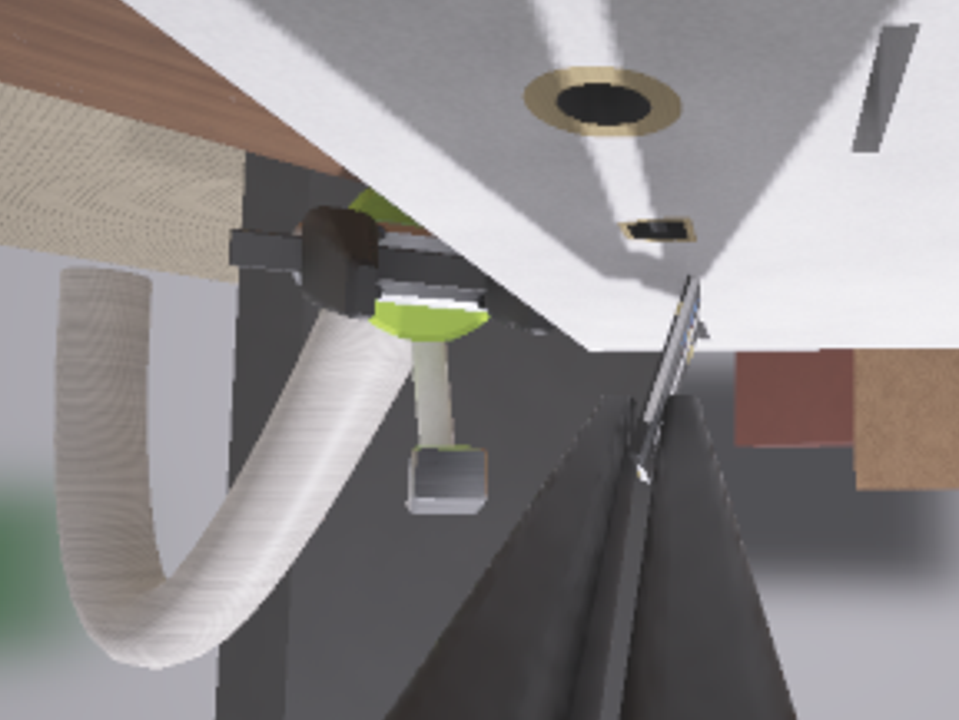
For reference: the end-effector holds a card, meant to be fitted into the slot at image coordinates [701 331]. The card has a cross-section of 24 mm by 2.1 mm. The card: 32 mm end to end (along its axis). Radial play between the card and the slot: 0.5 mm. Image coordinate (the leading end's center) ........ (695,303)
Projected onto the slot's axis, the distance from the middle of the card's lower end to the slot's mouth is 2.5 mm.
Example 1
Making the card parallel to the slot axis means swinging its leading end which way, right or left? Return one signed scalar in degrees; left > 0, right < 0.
17

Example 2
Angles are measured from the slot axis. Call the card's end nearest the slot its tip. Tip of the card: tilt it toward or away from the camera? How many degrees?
Toward, 10°

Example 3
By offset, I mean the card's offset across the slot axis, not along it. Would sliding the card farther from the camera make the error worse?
No

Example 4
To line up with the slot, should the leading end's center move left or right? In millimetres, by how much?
1.4 mm right

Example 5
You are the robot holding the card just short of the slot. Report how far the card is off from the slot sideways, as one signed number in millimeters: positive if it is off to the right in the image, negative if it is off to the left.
-1.4 mm

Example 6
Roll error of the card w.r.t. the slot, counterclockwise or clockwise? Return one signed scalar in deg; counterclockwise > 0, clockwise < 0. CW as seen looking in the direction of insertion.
-3

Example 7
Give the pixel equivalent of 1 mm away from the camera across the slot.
0.8

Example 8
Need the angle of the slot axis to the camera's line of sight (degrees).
79

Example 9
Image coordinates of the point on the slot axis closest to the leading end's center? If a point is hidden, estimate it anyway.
(701,342)

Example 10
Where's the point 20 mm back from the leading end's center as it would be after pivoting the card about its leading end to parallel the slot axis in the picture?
(694,412)

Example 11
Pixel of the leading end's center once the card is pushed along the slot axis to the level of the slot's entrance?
(695,289)
